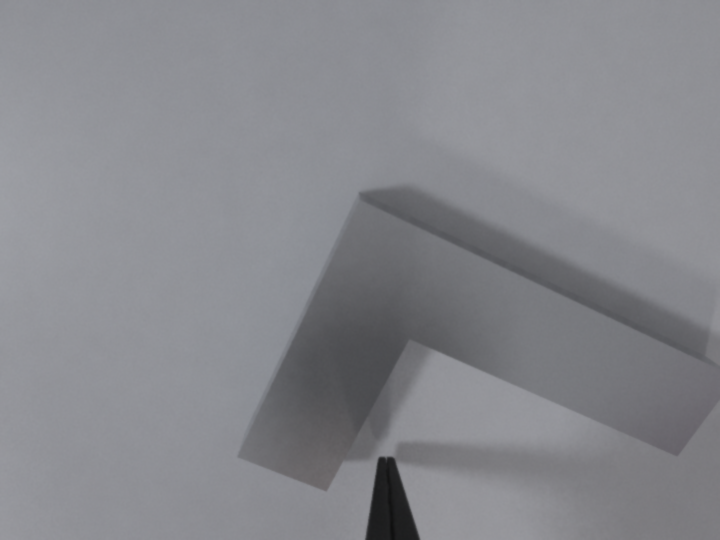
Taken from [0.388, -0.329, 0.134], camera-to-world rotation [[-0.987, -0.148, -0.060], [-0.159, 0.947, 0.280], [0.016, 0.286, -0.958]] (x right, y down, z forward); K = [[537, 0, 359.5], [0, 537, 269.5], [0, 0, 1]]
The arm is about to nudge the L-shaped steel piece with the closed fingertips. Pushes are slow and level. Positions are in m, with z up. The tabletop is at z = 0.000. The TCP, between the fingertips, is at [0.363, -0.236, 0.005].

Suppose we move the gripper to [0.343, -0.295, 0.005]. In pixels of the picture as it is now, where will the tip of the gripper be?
[504, 276]

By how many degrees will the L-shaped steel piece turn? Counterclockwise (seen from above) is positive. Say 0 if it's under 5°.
0
